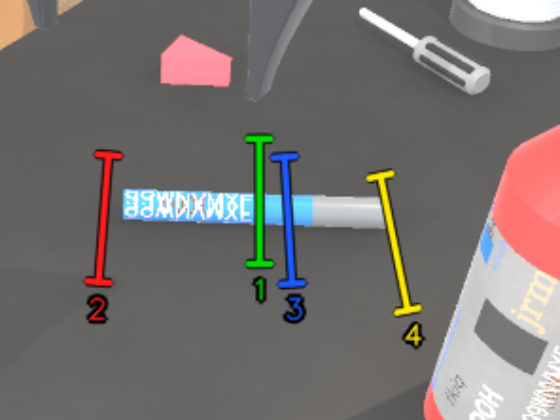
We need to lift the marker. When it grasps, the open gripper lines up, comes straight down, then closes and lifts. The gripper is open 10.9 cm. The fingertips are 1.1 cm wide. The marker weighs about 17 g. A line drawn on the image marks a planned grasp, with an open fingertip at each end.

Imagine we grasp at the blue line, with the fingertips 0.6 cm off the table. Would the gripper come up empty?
No
